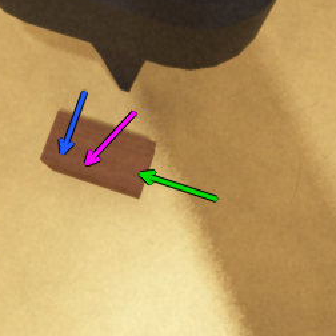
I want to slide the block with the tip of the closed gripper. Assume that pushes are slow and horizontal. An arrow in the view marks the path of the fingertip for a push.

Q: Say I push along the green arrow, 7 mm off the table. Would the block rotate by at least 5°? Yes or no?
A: No
